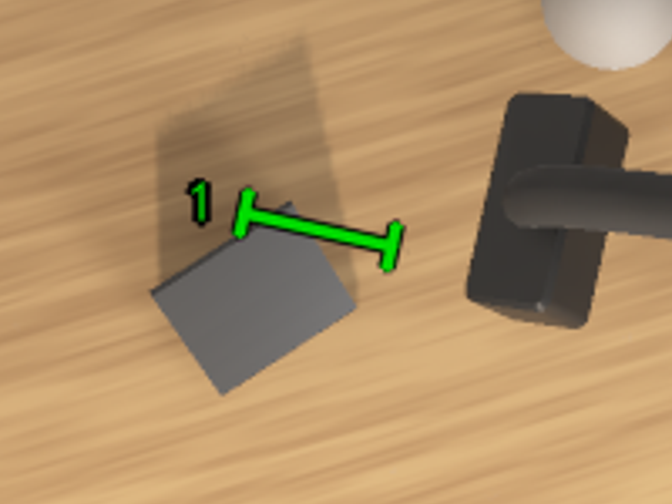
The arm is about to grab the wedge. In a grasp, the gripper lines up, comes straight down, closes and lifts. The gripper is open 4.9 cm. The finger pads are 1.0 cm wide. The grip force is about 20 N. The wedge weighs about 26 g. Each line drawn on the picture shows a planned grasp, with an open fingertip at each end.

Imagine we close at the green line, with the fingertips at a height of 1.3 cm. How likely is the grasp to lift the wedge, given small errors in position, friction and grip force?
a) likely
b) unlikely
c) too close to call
b
